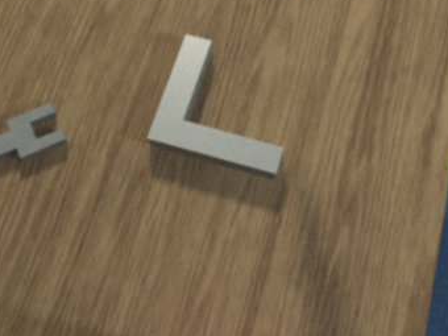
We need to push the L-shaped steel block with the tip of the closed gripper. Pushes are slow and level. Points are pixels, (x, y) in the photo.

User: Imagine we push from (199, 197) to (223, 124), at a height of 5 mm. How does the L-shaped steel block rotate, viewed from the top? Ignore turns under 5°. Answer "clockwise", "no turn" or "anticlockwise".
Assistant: anticlockwise

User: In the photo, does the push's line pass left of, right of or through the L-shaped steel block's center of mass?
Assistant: Right of it

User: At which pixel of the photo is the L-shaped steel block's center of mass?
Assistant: (202, 118)

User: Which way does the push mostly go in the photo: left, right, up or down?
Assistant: up
